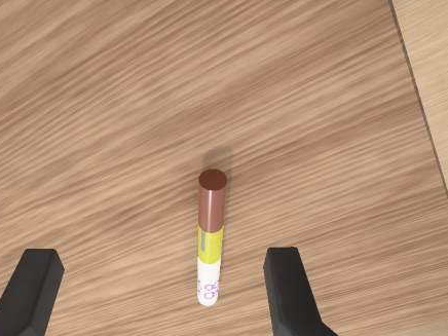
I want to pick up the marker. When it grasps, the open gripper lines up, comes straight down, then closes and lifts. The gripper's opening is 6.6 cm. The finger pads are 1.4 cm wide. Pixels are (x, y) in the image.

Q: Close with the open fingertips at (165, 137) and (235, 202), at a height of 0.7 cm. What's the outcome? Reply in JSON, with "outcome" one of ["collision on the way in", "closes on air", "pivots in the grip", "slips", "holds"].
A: {"outcome": "slips"}
